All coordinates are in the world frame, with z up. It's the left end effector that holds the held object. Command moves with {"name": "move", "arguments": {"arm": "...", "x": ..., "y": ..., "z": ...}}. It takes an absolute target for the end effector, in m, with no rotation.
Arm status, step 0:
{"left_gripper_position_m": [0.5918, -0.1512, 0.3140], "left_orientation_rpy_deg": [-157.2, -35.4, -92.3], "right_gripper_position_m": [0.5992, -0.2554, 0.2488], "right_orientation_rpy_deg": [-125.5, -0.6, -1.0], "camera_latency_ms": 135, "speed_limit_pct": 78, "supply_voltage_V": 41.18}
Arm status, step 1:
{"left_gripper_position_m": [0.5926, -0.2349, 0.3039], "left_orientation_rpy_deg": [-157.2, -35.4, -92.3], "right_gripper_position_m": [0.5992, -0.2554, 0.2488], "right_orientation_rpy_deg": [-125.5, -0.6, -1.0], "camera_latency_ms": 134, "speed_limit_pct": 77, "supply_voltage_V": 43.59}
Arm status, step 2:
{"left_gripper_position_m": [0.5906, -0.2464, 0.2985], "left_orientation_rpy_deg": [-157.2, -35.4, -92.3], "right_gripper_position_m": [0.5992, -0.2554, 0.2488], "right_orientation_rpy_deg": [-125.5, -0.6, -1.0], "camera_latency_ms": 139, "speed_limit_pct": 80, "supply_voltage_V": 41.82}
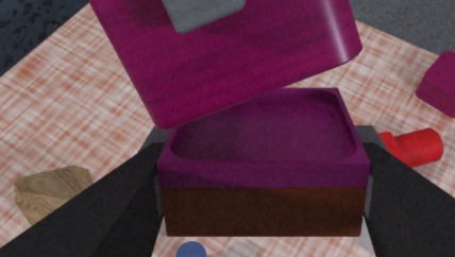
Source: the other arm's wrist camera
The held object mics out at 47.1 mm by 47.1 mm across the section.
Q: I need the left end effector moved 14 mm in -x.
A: {"name": "move", "arguments": {"arm": "left", "x": 0.5766, "y": -0.2464, "z": 0.2985}}
